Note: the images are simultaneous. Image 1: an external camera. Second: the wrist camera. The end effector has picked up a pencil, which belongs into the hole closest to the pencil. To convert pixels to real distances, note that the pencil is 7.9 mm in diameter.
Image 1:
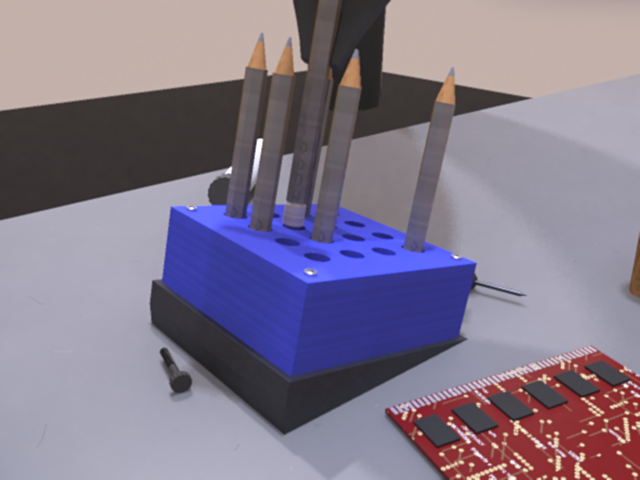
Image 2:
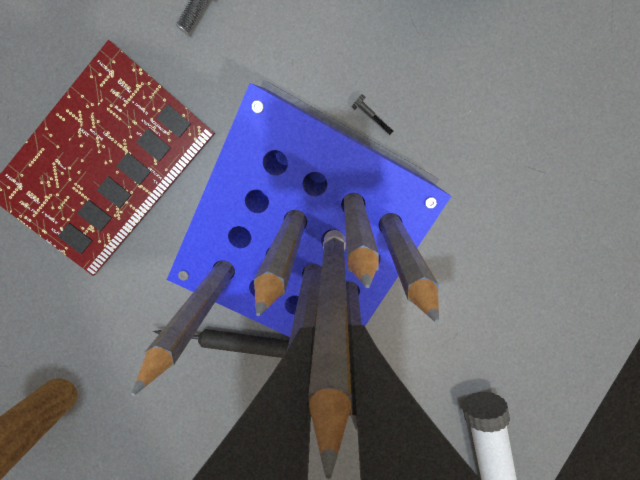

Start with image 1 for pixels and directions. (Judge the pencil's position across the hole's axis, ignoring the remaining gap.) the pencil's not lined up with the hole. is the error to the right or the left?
to the left
